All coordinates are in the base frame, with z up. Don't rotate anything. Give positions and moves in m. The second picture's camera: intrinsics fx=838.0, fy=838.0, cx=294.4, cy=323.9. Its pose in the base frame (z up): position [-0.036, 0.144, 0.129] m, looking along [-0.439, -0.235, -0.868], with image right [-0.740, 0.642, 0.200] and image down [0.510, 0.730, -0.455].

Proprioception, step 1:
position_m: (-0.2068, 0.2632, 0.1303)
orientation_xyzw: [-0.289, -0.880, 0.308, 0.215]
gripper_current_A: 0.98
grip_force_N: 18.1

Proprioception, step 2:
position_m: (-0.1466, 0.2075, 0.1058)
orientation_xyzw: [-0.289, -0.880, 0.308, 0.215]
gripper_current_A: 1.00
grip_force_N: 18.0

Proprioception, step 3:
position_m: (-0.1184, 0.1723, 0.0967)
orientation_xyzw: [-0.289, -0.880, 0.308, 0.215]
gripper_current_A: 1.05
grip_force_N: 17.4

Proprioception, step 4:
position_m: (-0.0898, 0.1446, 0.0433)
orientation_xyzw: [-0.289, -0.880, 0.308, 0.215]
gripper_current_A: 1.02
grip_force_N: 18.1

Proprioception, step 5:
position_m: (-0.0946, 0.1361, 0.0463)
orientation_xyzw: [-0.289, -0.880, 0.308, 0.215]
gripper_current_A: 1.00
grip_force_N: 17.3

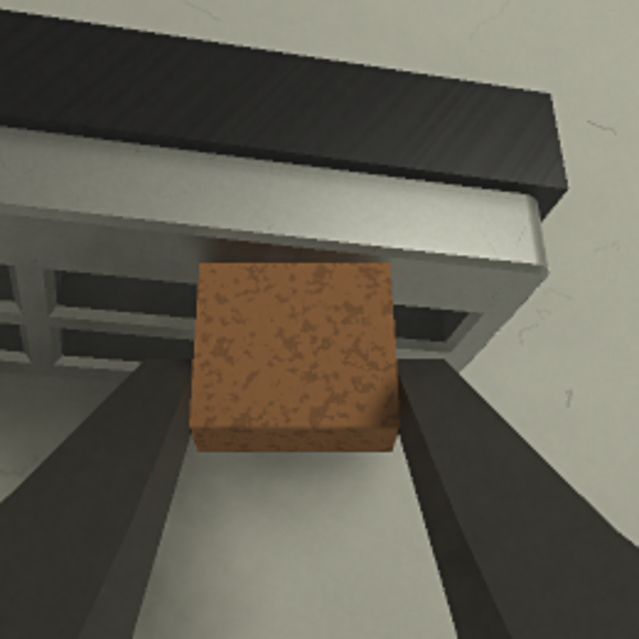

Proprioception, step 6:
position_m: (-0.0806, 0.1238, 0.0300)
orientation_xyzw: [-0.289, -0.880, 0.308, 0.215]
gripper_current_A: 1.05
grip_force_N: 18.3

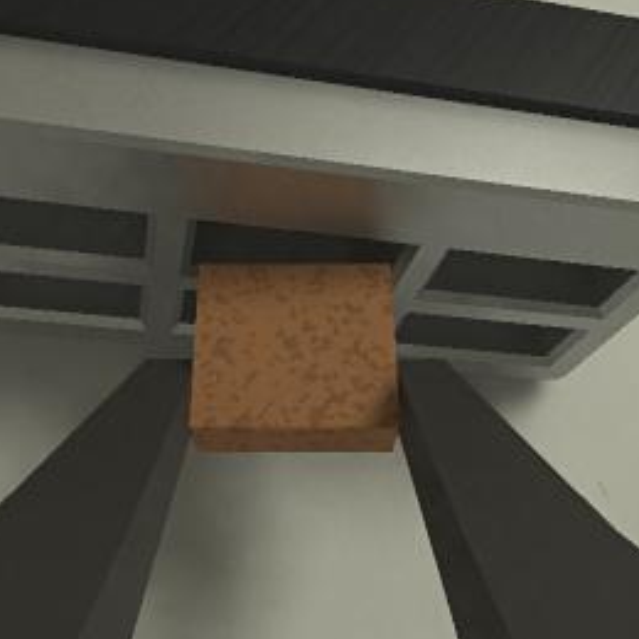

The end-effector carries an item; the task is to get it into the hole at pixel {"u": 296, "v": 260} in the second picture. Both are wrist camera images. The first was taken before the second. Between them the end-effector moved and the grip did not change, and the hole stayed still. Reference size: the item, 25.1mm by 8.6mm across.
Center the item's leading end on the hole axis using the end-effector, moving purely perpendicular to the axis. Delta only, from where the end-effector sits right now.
(0.0000, 0.0000, 0.0010)
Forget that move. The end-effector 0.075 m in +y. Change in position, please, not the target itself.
(0.0000, 0.0750, 0.0000)
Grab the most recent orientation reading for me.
[-0.289, -0.880, 0.308, 0.215]
